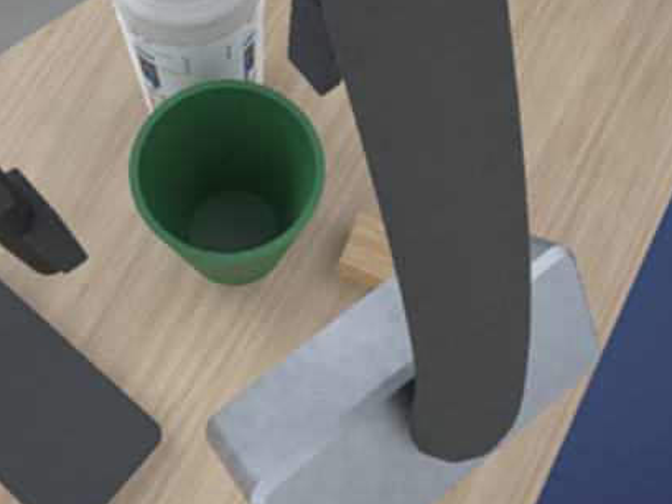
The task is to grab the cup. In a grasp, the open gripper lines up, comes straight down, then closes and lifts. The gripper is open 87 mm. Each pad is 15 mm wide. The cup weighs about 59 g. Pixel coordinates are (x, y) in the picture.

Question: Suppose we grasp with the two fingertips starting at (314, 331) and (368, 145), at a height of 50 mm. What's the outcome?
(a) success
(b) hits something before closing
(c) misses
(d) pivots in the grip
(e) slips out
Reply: c
